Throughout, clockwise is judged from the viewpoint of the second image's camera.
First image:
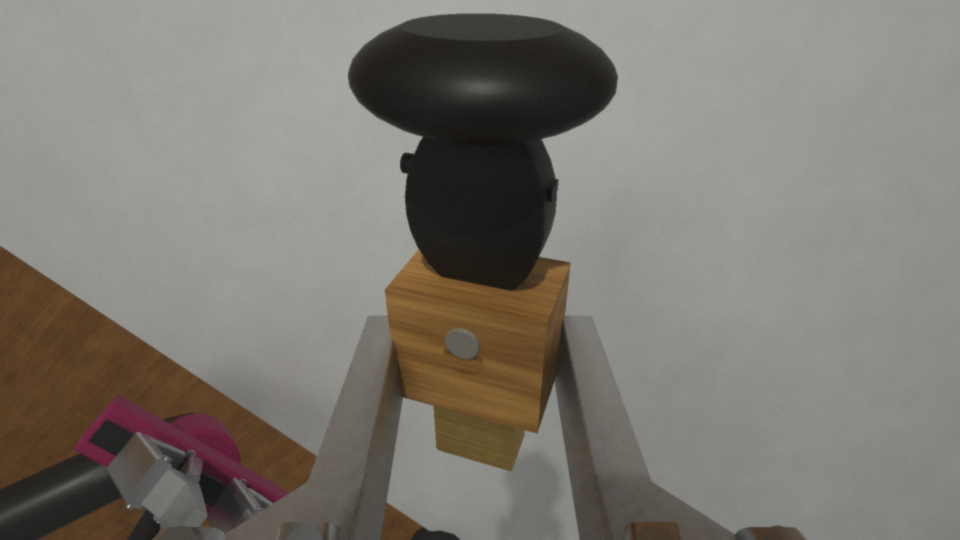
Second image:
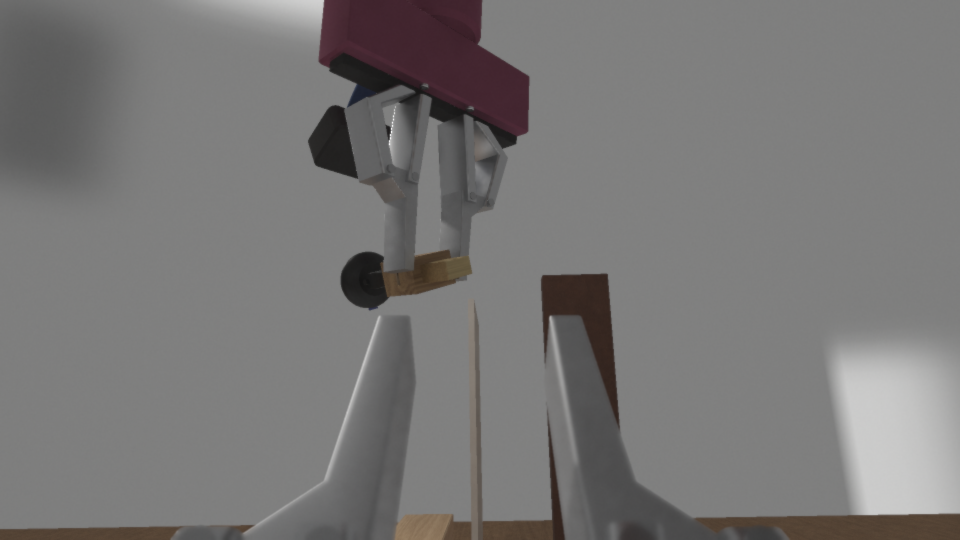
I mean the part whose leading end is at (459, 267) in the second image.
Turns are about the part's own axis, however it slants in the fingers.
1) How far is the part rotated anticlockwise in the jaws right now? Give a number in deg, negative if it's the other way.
19
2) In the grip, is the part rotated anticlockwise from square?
yes
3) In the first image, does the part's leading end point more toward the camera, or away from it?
away
